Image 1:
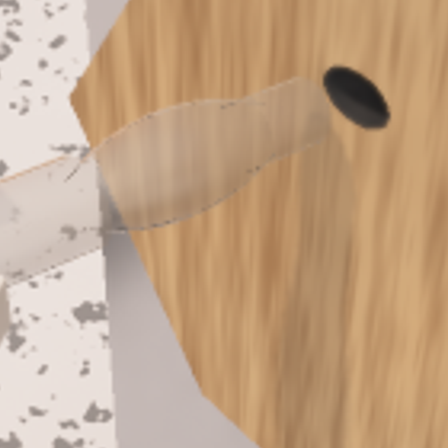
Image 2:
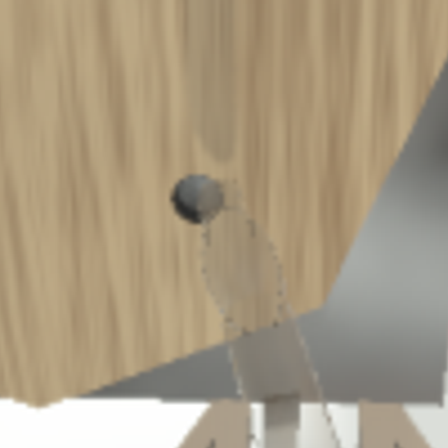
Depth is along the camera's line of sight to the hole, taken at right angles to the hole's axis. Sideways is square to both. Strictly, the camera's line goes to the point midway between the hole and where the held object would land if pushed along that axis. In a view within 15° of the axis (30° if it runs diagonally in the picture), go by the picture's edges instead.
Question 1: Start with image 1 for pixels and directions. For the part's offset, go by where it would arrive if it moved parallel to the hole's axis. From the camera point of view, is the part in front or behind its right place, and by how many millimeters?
Behind, 2.3 mm

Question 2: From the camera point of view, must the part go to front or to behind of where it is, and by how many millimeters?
To front, 2.3 mm

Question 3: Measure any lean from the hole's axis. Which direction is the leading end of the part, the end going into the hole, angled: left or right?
right

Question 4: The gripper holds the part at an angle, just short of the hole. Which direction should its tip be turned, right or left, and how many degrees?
Left, 19 degrees

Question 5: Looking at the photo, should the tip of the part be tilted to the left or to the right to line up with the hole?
To the left.

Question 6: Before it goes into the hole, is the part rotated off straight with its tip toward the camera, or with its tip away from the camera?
It's rotated with its tip away from the camera.

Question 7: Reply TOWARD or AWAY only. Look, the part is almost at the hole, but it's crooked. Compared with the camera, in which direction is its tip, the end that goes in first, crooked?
AWAY

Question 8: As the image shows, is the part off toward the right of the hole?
No
